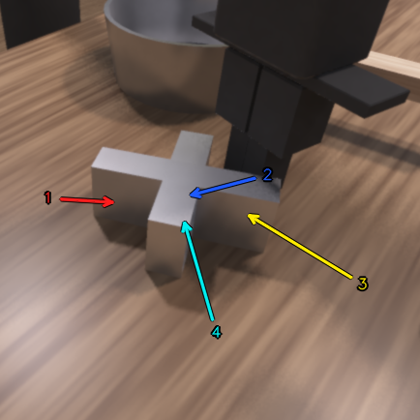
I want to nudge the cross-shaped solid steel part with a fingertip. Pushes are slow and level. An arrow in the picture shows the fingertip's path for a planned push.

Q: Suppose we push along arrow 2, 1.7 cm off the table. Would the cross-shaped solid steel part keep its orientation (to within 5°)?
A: Yes.

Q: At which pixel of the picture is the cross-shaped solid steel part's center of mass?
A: (181, 198)

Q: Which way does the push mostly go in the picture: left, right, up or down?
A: left

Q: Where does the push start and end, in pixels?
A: From (254, 178) to (191, 194)
